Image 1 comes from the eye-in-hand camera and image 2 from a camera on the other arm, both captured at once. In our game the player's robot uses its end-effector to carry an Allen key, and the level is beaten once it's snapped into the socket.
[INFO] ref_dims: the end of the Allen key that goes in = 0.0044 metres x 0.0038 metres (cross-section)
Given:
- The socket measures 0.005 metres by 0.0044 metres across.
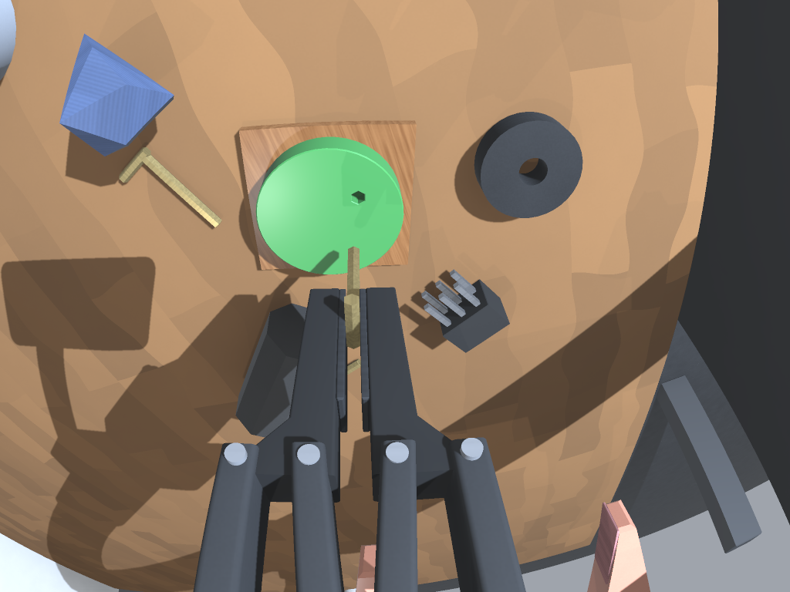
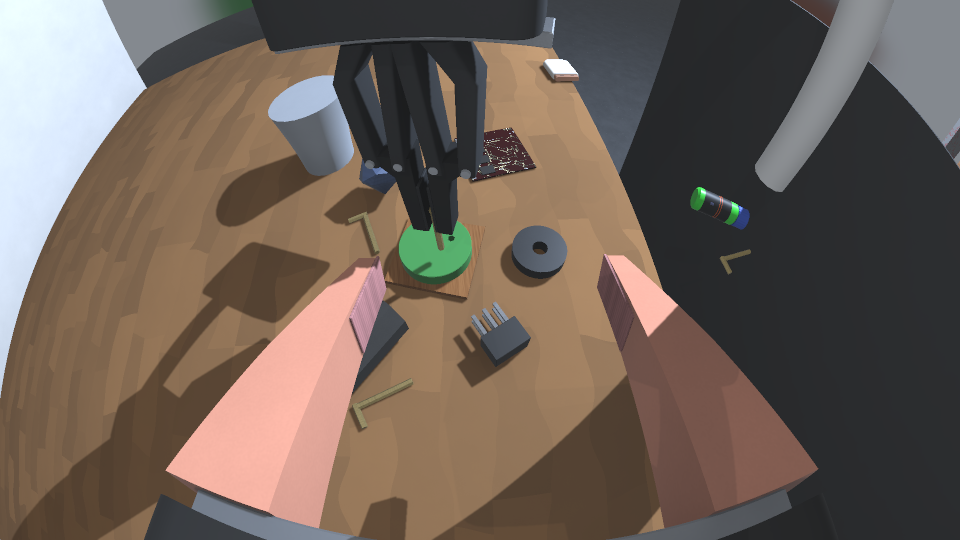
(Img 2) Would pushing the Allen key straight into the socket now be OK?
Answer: No. Move the Allen key 7.5 mm to the right and 13.5 mm further from the camera. Then slide it straight in.
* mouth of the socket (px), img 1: [358, 197]
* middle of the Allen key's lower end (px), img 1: [353, 251]
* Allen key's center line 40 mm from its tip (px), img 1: [353, 337]
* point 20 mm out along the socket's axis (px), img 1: [359, 230]
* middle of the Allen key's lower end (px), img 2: [441, 248]
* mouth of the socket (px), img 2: [451, 238]
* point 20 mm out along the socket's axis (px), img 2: [448, 220]
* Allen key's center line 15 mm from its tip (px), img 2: [438, 235]
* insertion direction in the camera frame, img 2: [0.00, 0.50, 0.87]
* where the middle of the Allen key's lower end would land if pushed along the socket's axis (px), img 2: [442, 255]
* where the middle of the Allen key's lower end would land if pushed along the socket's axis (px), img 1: [353, 235]
